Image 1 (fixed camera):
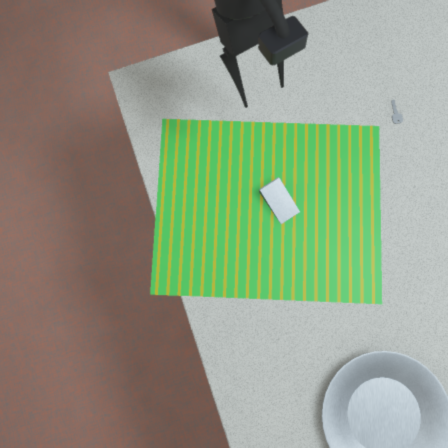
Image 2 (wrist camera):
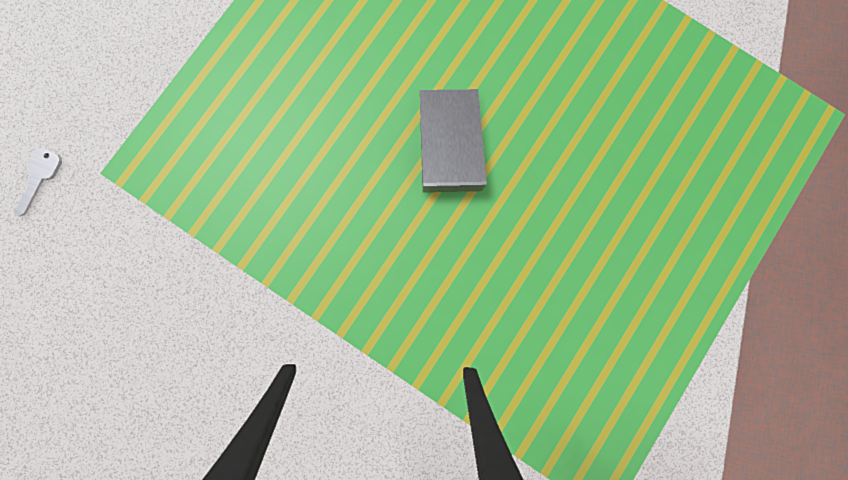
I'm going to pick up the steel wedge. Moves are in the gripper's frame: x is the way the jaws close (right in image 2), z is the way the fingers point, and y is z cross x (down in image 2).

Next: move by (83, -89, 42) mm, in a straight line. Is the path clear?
Yes.

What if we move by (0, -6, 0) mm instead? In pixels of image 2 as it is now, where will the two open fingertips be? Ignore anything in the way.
(295, 354) and (463, 357)

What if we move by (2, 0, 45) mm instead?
(325, 310) and (458, 313)
